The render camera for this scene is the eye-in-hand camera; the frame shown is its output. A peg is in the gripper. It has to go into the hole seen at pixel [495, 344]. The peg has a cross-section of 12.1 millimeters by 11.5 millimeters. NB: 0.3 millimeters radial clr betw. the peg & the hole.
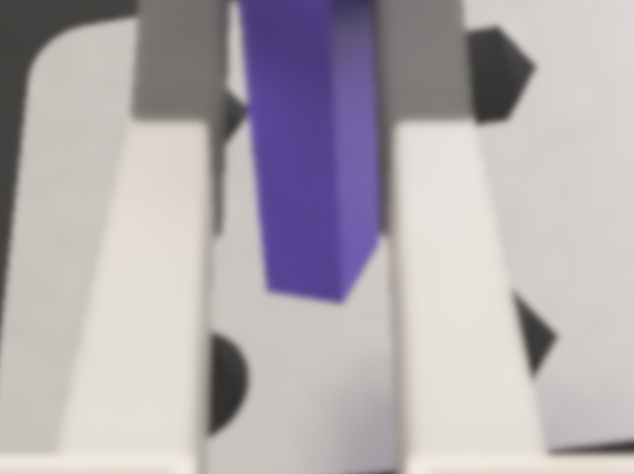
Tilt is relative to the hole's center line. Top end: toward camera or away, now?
toward
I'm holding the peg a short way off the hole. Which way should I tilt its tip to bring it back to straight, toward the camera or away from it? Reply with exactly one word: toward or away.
toward
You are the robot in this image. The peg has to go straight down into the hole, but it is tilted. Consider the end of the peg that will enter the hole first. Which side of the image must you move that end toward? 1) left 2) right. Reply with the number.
2
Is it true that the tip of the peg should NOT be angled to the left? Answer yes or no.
yes
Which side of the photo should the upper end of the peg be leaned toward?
The left.
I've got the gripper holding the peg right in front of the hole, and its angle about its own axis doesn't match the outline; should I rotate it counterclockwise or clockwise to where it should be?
Rotate it 6° clockwise.
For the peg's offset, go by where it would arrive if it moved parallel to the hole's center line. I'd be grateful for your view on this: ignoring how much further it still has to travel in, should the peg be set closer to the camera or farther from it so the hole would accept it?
closer
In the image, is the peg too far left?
Yes
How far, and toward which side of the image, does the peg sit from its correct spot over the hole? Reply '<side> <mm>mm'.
left 13.4mm
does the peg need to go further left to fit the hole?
no
